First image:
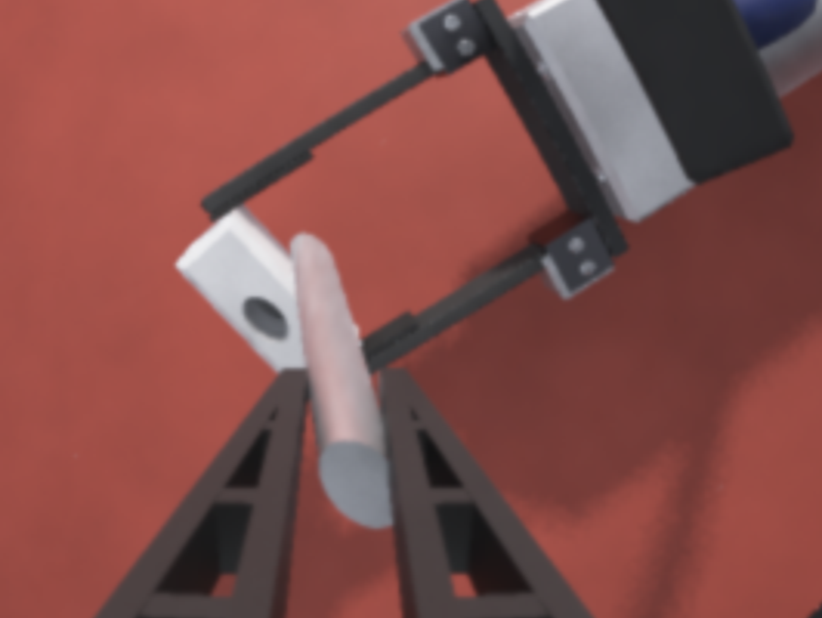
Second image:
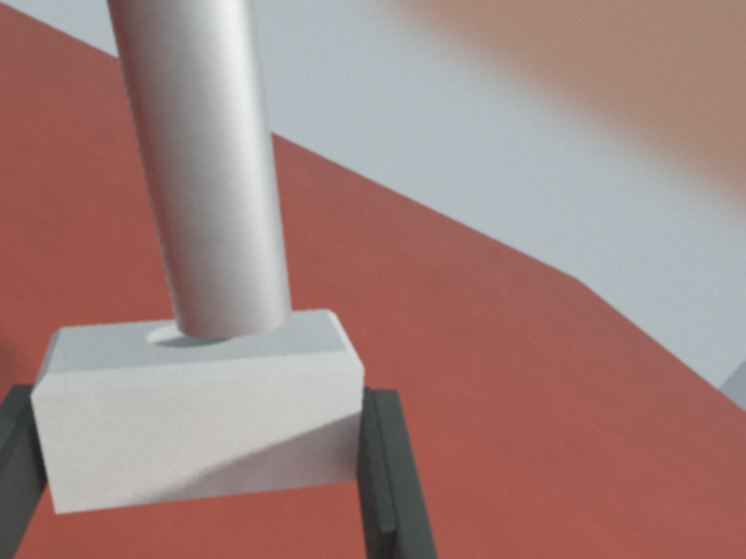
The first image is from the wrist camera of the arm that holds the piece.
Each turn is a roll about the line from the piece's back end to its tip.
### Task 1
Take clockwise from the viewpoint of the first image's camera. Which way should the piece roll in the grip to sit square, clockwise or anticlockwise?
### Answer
Clockwise
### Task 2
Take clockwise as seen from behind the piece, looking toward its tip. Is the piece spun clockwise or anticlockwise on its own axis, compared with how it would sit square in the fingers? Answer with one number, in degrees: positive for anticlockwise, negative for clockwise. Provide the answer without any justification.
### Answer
+31
